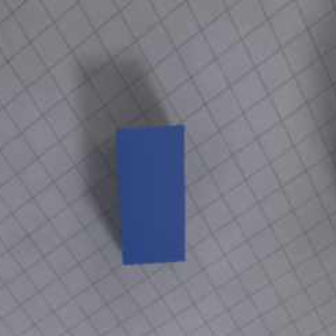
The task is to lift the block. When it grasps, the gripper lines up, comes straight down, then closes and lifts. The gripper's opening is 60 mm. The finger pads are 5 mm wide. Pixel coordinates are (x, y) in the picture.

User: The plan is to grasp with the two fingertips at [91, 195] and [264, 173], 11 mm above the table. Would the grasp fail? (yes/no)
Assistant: no
